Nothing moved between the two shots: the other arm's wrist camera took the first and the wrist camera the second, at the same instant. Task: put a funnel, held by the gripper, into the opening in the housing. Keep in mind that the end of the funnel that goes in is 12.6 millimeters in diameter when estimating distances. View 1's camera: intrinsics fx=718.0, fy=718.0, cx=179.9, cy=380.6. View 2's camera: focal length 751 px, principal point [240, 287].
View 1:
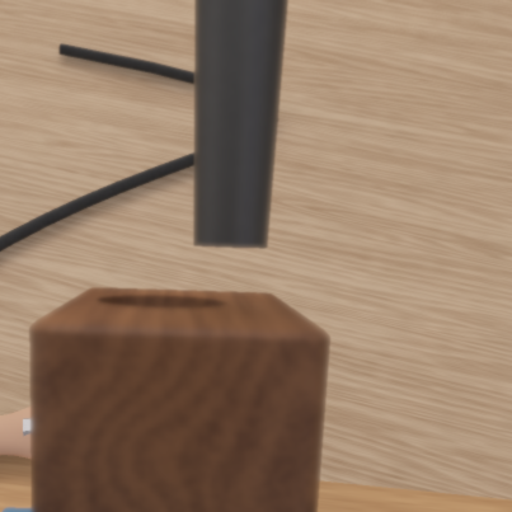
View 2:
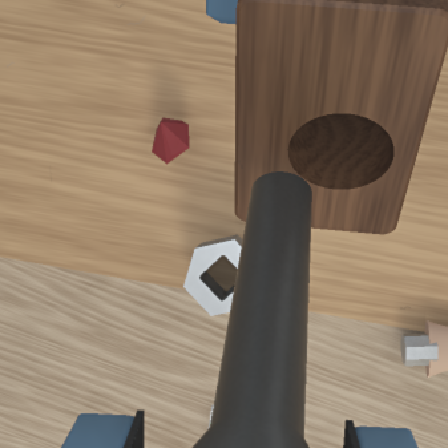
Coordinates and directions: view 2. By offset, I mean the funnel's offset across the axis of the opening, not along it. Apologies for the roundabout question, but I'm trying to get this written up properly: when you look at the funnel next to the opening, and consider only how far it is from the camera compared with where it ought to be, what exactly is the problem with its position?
It's too far from the camera
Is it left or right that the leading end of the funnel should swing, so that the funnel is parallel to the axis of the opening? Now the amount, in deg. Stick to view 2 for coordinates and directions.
0 degrees
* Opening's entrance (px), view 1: [161, 301]
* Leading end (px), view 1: [230, 246]
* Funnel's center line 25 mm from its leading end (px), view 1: [239, 52]
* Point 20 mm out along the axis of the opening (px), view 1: [165, 147]
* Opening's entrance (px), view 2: [340, 153]
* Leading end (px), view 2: [281, 193]
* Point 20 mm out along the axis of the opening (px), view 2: [336, 247]
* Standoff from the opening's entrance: 8 mm
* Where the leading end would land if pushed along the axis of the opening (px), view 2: [285, 160]
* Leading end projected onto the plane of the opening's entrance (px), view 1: [227, 301]
